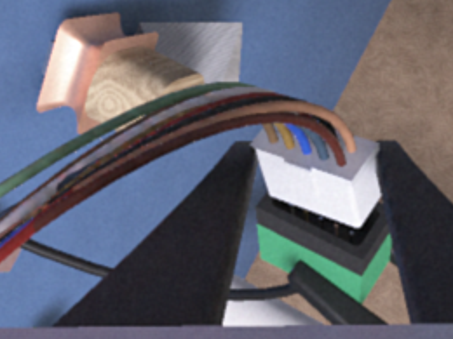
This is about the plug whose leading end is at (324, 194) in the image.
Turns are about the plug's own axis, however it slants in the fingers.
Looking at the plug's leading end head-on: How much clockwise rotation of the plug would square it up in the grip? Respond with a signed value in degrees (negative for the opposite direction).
31
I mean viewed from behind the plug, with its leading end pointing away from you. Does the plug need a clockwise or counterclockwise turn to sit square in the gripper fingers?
Counterclockwise
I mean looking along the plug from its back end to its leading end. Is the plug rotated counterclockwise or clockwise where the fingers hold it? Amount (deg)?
31 deg clockwise
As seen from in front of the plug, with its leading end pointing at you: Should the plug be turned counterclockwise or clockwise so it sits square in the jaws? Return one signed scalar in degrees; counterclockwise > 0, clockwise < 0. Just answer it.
-31
